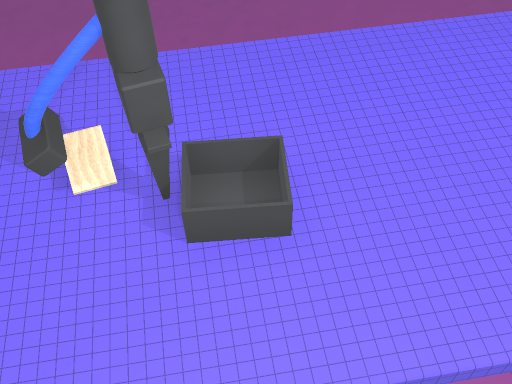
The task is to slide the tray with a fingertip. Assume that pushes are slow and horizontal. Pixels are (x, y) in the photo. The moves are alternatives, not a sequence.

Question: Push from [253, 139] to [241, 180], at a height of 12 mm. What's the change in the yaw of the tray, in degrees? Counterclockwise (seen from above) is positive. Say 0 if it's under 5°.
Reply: 0

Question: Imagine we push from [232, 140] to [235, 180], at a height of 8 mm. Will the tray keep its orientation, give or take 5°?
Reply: Yes.

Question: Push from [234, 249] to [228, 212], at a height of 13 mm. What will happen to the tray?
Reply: It slides, and turns clockwise by about 10° (seen from above).

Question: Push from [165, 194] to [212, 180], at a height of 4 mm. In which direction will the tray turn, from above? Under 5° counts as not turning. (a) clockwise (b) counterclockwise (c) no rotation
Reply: a

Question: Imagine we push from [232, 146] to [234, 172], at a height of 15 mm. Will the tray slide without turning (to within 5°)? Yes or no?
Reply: Yes

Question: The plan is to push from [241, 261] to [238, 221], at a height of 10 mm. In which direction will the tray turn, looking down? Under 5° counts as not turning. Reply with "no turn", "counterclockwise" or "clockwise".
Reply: no turn
